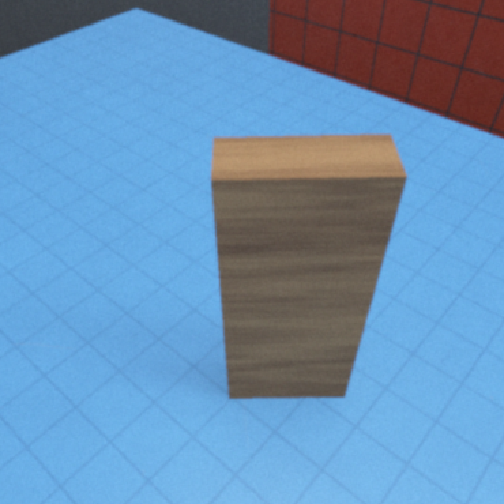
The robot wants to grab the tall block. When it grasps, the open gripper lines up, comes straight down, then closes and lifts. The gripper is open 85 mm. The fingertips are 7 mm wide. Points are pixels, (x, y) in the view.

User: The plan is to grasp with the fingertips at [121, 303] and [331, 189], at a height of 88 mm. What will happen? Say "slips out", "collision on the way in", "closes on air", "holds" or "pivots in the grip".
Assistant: slips out
